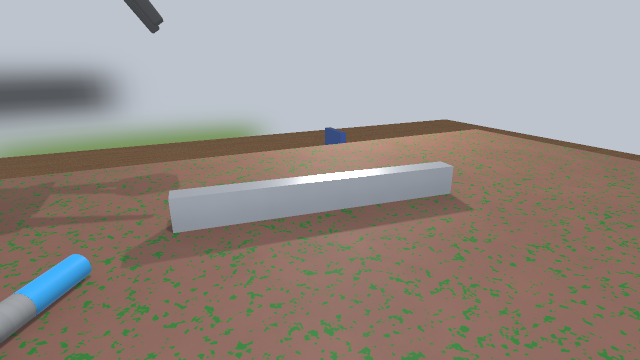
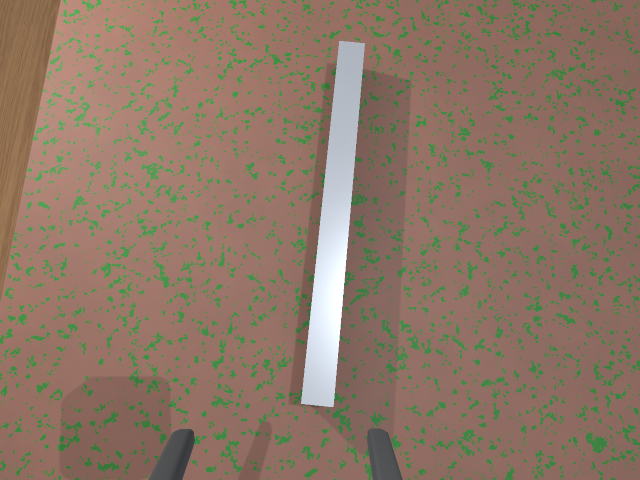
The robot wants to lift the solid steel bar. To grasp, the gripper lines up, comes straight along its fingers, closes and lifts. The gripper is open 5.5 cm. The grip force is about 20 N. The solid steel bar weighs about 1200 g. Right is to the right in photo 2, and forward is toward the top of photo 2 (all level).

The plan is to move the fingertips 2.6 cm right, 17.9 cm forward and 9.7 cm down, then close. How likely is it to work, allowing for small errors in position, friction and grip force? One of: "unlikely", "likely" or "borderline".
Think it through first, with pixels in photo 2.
Open fingertips: (296, 108) and (379, 109)
Their height above the table: 5.6 cm
Way in: clear.
Between the pads: nothing. They close 3.0 cm short of it.
Answer: unlikely

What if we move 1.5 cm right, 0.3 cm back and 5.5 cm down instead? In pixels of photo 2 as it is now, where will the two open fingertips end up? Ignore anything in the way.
(262, 416) and (385, 415)

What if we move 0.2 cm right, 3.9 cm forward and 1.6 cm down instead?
(218, 315) and (363, 316)

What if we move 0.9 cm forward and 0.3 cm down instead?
(199, 404) and (365, 404)
